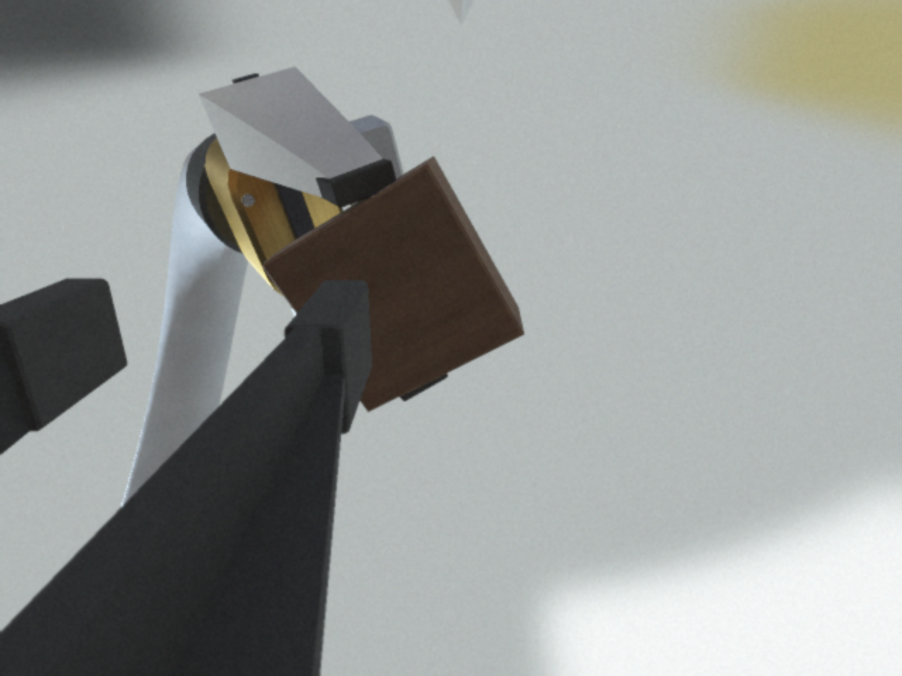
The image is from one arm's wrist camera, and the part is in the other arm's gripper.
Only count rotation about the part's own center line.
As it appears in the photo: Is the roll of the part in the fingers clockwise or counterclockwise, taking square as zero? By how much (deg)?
Counterclockwise, 18.7°
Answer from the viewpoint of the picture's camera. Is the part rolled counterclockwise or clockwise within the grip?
Counterclockwise
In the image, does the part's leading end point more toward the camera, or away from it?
Toward
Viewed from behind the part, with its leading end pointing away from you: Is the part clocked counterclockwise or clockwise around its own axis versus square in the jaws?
Clockwise
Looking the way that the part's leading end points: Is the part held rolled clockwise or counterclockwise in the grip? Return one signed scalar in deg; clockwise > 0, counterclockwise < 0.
18.7
